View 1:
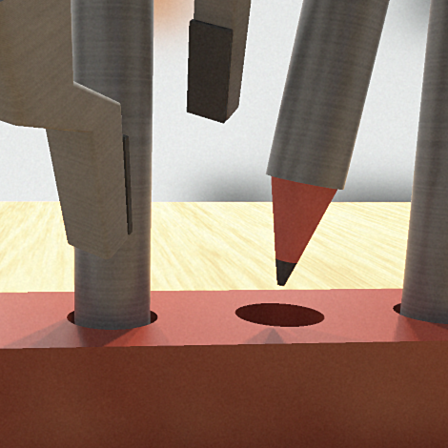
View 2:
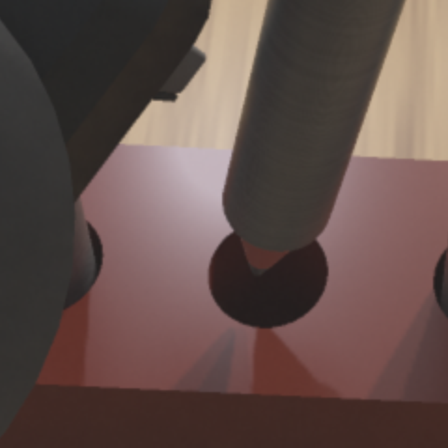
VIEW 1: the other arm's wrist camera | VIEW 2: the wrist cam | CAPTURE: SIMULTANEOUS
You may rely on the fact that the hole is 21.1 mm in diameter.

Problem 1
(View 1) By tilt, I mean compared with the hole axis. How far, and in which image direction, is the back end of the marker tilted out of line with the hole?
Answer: 9° to the right
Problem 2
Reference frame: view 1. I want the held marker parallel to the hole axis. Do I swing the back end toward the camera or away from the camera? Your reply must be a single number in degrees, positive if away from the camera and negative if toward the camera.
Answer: -2
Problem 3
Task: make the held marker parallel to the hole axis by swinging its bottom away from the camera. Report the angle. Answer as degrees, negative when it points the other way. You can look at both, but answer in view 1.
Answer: 2
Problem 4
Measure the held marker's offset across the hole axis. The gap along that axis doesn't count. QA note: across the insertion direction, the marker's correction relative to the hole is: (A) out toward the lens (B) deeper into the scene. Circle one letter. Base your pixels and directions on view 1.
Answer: B
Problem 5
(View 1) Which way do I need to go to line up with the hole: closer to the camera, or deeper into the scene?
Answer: Deeper into the scene.
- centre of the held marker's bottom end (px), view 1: (280, 285)
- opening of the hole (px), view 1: (279, 314)
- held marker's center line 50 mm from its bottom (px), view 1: (332, 60)
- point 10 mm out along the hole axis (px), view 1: (281, 273)
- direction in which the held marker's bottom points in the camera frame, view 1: [-0.18, 0.96, 0.22]
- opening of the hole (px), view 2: (268, 272)
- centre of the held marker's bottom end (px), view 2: (257, 271)
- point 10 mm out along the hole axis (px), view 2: (266, 243)
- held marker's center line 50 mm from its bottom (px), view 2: (303, 112)
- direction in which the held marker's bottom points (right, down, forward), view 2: [-0.23, 0.64, 0.73]
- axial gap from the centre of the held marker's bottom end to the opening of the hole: 8.1 mm
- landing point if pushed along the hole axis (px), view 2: (258, 293)
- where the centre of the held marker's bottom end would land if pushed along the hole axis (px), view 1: (278, 319)
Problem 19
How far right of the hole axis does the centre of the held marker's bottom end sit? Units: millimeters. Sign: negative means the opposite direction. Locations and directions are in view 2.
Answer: -1.9
